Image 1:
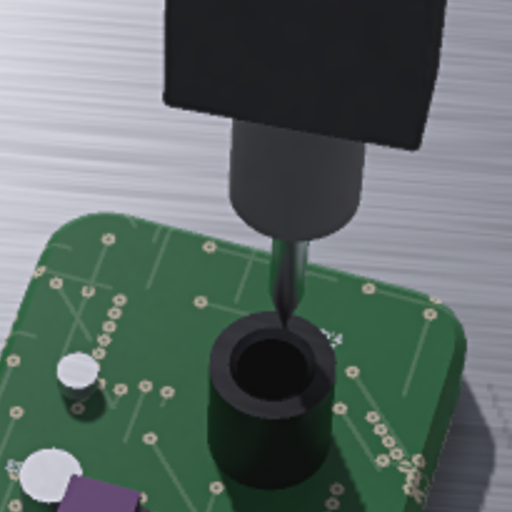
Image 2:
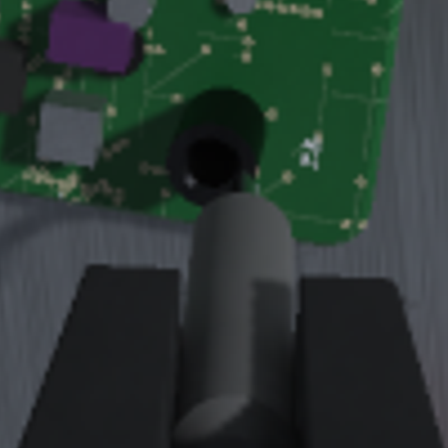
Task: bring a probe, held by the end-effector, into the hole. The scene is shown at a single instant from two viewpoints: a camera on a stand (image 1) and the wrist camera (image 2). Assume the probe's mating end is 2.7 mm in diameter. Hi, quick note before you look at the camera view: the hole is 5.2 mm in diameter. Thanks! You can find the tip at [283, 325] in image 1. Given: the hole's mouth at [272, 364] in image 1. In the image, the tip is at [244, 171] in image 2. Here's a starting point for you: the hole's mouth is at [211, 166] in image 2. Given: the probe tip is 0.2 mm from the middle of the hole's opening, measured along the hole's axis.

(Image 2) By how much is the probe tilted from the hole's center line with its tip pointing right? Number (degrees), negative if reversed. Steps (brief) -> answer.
Tip at [244, 171]
30 mm back along its center line: [238, 324]
If it were straight, that would be at [202, 322]
The difference has a component of 35.4 px right
At about 12.06 px/mm, that's 35.4 / 12.06 = 2.9 mm
Its tail end leans asin(2.9 / 30) = 6° that way, so its tip points left
Answer: -6
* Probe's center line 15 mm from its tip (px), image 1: [294, 187]
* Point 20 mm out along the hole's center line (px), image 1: [281, 202]
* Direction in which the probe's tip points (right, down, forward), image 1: [-0.03, 0.67, 0.75]
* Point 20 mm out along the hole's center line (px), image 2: [180, 260]
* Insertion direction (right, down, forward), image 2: [0.15, -0.23, 0.96]
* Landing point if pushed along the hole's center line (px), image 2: [244, 170]
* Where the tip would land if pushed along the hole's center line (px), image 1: [283, 326]
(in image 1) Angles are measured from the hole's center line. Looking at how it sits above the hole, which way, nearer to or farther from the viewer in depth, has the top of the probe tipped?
Away from the viewer
